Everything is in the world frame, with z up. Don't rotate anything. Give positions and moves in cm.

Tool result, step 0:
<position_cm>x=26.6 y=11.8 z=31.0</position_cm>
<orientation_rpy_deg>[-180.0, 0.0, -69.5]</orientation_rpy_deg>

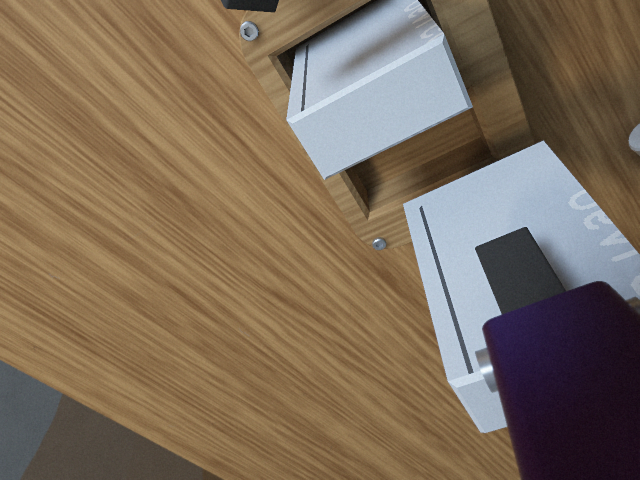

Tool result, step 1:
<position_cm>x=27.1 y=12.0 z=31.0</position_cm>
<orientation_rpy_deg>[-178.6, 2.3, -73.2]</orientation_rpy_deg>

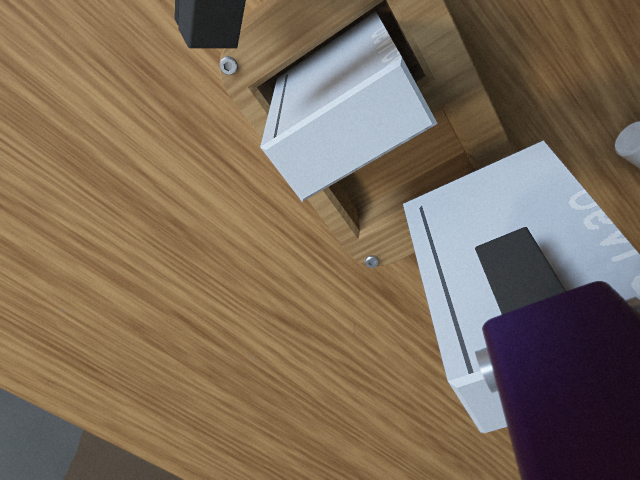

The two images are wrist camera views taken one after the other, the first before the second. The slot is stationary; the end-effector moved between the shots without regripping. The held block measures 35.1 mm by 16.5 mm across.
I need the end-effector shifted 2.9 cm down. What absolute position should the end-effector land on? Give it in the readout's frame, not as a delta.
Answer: x=27.1 y=12.0 z=28.1

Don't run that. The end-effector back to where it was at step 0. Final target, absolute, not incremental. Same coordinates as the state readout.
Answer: x=26.6 y=11.8 z=31.0
